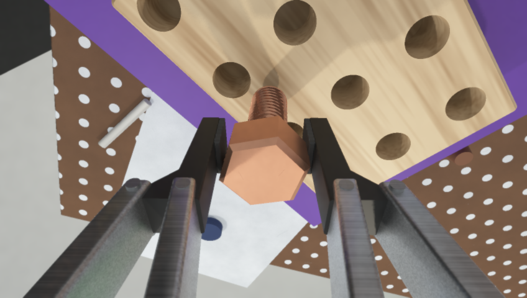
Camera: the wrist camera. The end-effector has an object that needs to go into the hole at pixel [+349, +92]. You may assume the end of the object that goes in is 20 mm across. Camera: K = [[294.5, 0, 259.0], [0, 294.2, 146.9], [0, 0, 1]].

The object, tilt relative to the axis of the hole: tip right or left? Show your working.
Tip at (269, 101)
50 mm back along its center line: (264, 155)
If it were straight, that would be at (269, 156)
The difference has a component of 4.1 px left
At about 2.37 px/mm, that's 4.1 / 2.37 = 1.7 mm
Its back end leans asin(1.7 / 50) = 2° that way, so its tip points right
Answer: right
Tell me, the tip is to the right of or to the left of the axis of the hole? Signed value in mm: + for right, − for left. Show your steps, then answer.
Tip at (269, 101), hole at (349, 92)
Gap along the axis ≈ 7.7 mm
Pushed straight in, it lands at (269, 95)
Its miss has a component of 78.9 px left
Scale that way ≈ 1.79 px/mm
Offset = 78.9 / 1.79 = 44.1 mm
Answer: -44.1
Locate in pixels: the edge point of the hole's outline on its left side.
(331, 98)
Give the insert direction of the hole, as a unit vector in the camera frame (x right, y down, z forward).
[0.03, -0.58, 0.82]
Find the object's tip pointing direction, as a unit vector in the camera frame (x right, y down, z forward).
[0.07, -0.57, 0.82]
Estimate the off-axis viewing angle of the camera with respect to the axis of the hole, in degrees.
29
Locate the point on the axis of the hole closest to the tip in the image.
(353, 98)
